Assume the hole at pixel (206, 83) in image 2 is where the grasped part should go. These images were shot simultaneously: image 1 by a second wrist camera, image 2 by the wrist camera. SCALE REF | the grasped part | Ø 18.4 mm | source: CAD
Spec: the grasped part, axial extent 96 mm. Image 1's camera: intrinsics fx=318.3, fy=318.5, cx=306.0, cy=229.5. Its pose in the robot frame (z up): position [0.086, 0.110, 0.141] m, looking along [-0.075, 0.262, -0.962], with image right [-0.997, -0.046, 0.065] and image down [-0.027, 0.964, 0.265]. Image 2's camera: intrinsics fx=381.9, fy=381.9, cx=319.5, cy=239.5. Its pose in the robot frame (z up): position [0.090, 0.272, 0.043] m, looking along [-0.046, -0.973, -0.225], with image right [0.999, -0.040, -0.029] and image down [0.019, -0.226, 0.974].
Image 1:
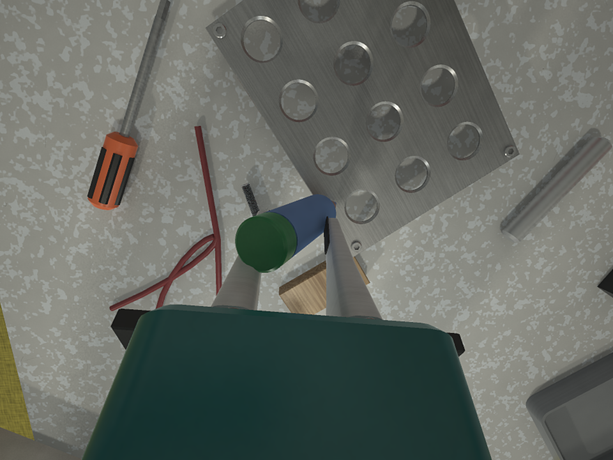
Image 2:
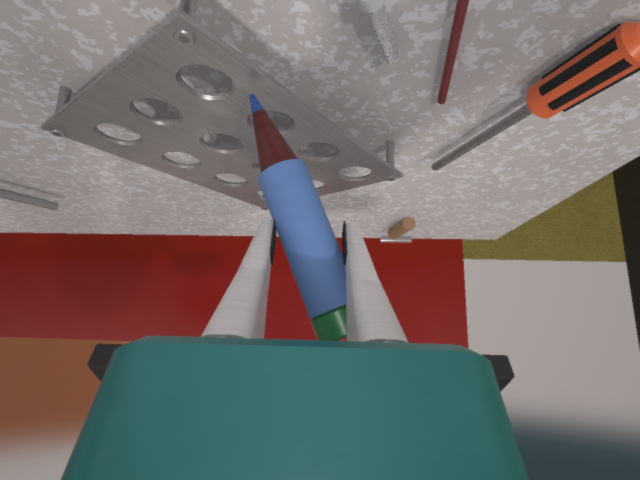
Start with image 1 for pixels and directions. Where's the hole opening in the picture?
(362, 206)
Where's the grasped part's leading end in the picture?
(334, 203)
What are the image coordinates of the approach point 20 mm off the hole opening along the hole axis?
(370, 213)
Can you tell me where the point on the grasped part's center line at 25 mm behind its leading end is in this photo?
(323, 210)
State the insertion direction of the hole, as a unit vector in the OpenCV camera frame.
[-0.07, -0.26, 0.96]
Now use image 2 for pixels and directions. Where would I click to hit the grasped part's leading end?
(251, 95)
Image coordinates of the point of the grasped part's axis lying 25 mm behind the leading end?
(273, 151)
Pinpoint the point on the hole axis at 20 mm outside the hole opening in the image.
(200, 131)
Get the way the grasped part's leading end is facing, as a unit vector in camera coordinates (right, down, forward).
[-0.36, -0.91, 0.20]
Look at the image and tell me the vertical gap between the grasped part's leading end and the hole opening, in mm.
4
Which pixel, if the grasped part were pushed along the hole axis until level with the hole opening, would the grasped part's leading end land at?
(252, 86)
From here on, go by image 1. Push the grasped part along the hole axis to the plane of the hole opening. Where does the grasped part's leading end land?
(333, 202)
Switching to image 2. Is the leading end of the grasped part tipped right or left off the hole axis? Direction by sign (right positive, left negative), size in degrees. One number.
-22
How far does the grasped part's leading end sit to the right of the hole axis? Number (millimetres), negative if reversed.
17
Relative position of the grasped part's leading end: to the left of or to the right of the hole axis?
Right
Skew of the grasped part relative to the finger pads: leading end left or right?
Left
